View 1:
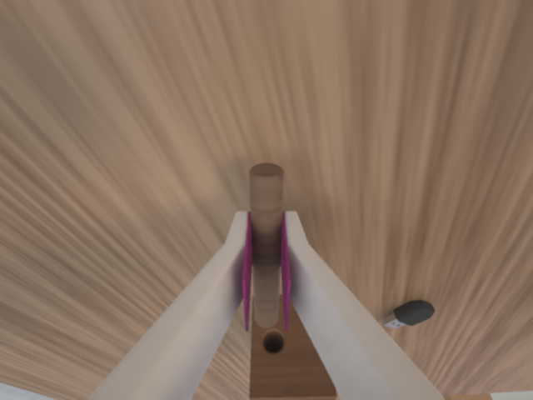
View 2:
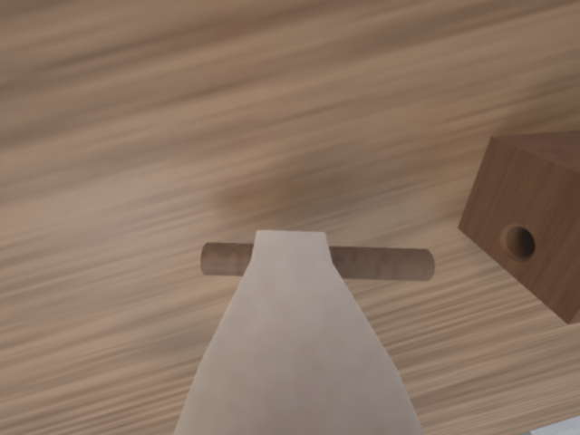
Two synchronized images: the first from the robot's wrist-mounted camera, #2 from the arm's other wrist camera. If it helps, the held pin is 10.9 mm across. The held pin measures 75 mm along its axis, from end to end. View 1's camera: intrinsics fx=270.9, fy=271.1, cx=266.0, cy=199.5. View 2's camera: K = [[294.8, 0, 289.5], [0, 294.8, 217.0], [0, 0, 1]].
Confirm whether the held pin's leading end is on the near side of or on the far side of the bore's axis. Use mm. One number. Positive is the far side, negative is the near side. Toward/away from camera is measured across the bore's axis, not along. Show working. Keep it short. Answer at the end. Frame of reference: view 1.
View 1: tip at (266, 317), bore at (273, 341)
View 2: tip at (427, 265), bore at (516, 242)
Let g be the gap along the axis, d the offset away from view 1's camera, and s the offset to the right in view 1
s ≈ -2.3 mm
In view 1 it looks 9.6 mm out along the axis: 0.34 g + 0.94 d + 0.02 s = 9.6
In view 2 it looks 25.1 mm out along the axis: 0.71 g + 0.55 d - 0.44 s = 25.1
Solving: g = 36.1 mm, d = -2.8 mm
Final answer: -2.8
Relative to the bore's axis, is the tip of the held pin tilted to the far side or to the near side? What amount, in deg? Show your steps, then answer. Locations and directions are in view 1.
Tip at (266, 317)
50 mm back along its center line: (266, 232)
If it were straight, that would be at (259, 251)
The difference has a component of 19.5 px to the far side
At about 2.3 px/mm, that's 19.5 / 2.3 = 8.5 mm
Its rear end leans asin(8.5 / 50) = 10° that way, so its tip points to the near side
Final answer: Near side, 10°
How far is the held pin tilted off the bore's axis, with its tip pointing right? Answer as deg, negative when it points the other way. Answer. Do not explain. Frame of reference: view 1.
-4
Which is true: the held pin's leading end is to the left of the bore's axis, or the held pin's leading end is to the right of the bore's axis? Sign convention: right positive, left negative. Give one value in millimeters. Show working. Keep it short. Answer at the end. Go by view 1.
Tip at (266, 317), bore at (273, 341)
Gap along the axis ≈ 35.8 mm
Pushed straight in, it lands at (269, 346)
Its miss has a component of 4.2 px left
Scale that way ≈ 1.83 px/mm
Offset = 4.2 / 1.83 = 2.3 mm
Final answer: -2.3
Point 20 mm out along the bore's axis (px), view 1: (272, 325)
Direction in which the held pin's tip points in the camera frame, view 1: [0.00, 0.84, 0.54]
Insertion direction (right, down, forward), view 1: [0.05, 0.73, 0.68]
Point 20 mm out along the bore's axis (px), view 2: (466, 249)
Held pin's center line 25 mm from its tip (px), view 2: (353, 262)
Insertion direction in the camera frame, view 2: [0.98, -0.10, 0.14]
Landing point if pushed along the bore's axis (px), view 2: (520, 252)
